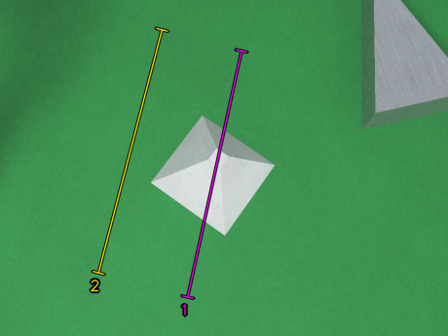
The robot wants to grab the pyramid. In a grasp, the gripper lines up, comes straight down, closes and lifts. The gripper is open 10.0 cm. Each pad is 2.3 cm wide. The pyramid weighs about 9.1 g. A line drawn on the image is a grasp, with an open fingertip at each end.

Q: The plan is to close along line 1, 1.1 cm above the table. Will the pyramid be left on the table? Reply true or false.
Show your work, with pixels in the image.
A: Open fingertips: (187, 297) and (241, 50)
Way in: clear.
The fingers overlap it by 1.0 cm from their tips.
They meet a corner or a slope.
That's too steep for friction to hold.
Answer: true
